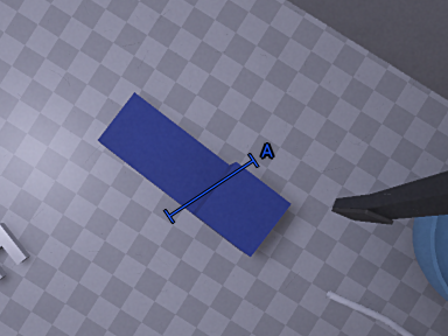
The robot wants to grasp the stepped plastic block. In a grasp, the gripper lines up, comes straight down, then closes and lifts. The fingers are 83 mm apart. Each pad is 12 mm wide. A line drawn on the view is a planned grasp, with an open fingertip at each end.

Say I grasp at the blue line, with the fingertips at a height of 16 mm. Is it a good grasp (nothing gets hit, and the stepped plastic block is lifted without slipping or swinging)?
No.
